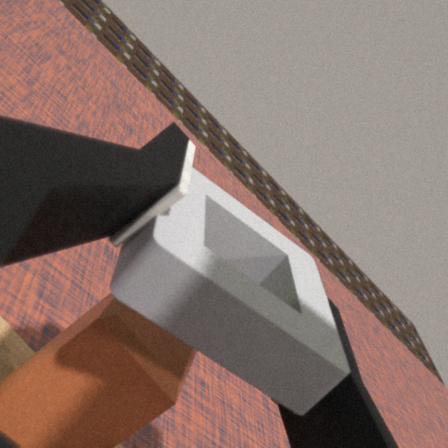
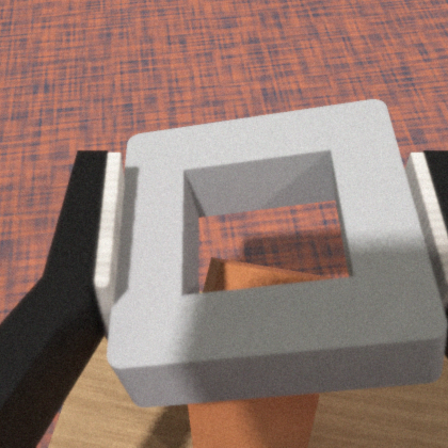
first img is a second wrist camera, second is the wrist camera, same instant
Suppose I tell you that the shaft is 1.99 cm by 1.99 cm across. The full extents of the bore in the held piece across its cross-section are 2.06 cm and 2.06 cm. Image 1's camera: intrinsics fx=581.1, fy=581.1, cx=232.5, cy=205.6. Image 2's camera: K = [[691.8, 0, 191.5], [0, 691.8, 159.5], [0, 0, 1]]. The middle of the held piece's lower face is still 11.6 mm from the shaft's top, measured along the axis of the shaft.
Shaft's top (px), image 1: [160, 328]
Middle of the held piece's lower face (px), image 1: [211, 292]
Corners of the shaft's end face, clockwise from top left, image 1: [144, 279], [197, 338], [179, 383], [117, 315]
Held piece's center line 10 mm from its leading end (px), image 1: [247, 254]
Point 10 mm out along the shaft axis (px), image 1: [200, 297]
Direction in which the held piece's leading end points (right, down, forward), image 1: [-0.64, 0.71, 0.29]
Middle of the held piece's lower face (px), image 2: [271, 266]
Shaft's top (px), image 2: [261, 314]
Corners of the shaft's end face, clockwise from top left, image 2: [220, 262], [320, 279], [308, 374], [198, 352]
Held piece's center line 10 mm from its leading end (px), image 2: [261, 222]
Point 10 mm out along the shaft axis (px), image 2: [263, 279]
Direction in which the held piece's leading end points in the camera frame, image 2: [0.20, 0.67, 0.71]
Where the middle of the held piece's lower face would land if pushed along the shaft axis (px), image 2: [268, 307]
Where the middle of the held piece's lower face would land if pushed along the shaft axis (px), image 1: [165, 327]

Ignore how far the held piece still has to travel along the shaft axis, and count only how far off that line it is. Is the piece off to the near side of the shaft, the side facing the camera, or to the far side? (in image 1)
far

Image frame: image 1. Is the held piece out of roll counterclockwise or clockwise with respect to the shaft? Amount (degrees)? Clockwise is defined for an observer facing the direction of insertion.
13 deg counterclockwise

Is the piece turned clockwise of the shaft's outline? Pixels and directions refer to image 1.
No.

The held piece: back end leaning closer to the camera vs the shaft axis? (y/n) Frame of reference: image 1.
Yes

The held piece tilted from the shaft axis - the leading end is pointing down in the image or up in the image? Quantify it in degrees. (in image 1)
9 deg down
